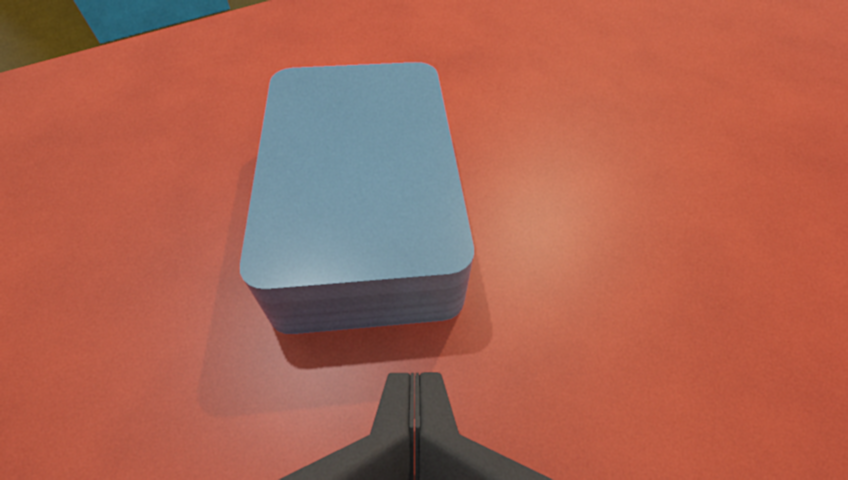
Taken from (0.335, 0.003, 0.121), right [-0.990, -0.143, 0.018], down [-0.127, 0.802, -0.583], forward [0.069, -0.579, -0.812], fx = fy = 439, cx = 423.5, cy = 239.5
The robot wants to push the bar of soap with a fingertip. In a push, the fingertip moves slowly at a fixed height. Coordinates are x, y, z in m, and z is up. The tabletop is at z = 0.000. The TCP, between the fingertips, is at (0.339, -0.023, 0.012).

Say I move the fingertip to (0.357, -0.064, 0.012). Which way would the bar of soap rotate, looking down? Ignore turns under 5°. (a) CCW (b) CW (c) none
c

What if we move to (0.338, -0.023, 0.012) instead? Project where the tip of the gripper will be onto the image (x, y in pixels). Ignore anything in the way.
(418, 419)
